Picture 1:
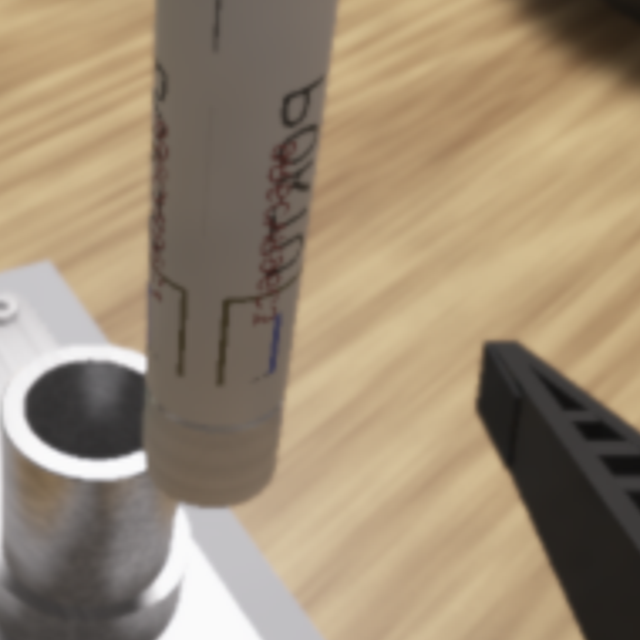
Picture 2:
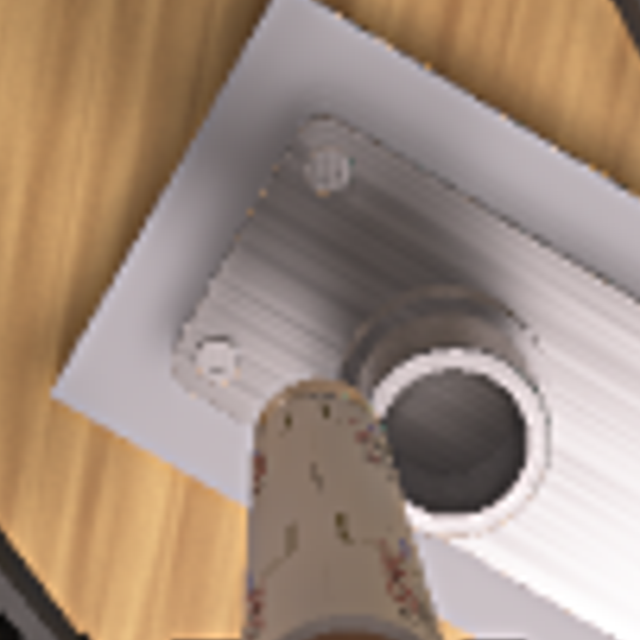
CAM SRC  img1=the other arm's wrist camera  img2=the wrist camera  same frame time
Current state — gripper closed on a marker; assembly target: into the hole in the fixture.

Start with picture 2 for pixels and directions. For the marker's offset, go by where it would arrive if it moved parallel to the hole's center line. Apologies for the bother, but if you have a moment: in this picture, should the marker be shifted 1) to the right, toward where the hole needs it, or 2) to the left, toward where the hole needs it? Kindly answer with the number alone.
1

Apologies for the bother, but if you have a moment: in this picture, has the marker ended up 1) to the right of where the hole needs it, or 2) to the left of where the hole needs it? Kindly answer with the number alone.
2

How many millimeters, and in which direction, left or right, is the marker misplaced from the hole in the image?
15 mm, left

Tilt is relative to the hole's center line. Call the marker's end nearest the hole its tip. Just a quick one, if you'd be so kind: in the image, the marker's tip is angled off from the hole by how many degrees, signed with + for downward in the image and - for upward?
+3.1°

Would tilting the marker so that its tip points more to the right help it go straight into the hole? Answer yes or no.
yes

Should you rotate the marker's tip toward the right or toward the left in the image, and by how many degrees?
Toward the right, 1.8°

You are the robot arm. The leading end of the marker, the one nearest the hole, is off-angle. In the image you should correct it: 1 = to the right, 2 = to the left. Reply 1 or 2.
1
